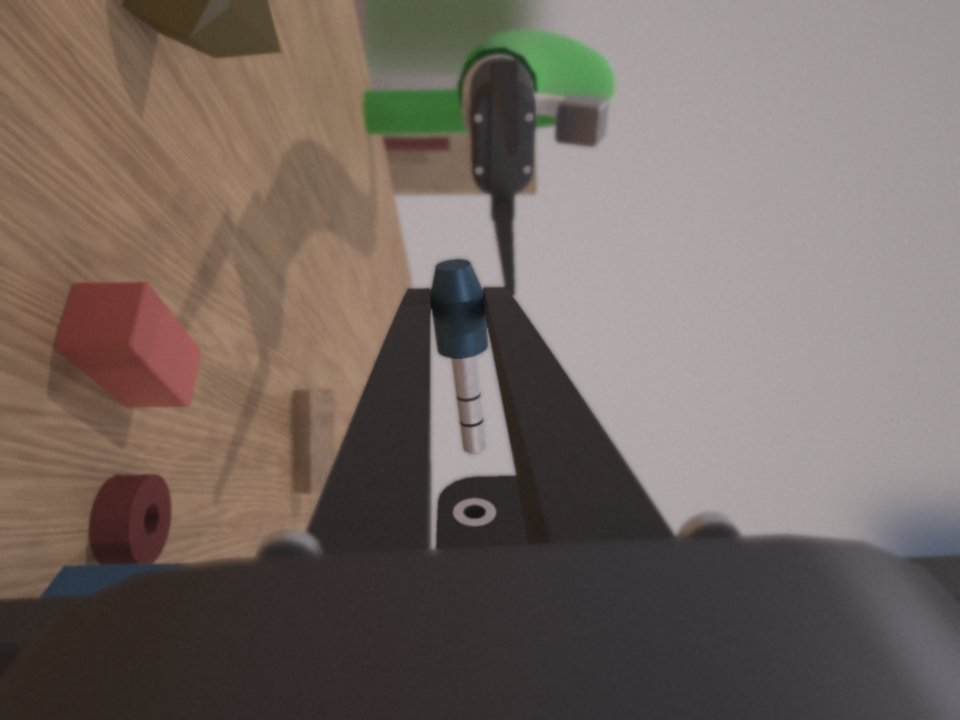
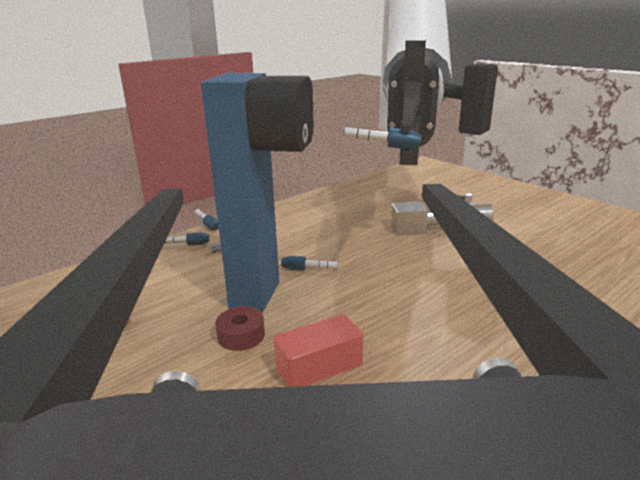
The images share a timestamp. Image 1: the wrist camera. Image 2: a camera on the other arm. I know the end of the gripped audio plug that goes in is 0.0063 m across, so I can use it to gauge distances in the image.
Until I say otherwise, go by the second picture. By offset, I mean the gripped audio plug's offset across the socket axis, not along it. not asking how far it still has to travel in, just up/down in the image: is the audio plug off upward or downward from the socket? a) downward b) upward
b

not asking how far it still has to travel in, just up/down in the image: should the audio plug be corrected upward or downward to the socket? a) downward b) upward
a

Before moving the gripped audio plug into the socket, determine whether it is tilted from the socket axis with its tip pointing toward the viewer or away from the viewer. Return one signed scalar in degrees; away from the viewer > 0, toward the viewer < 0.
-2.8

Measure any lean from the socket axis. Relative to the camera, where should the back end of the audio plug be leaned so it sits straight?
Toward the camera

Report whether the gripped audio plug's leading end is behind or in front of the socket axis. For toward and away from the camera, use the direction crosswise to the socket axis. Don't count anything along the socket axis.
behind
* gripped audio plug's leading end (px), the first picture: (474, 449)
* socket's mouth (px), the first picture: (474, 511)
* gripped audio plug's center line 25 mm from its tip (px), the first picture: (464, 365)
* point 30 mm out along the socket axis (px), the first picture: (474, 421)
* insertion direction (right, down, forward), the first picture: [0.00, 0.91, 0.42]
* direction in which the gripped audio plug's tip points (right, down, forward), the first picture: [0.10, 0.89, 0.44]
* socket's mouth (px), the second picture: (305, 133)
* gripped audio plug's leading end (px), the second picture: (343, 132)
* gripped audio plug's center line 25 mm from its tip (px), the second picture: (381, 136)
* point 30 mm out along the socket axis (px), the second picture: (349, 134)
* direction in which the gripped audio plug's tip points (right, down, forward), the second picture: [-0.98, -0.15, 0.13]
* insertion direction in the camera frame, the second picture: [-0.98, -0.07, 0.19]
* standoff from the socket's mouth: 25.0 mm
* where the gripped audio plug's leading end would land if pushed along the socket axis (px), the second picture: (307, 131)
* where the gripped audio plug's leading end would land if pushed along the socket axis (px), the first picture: (474, 525)

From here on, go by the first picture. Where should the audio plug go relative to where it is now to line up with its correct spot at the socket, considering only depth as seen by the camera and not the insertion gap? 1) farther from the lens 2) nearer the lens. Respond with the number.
1

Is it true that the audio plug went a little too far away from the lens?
No
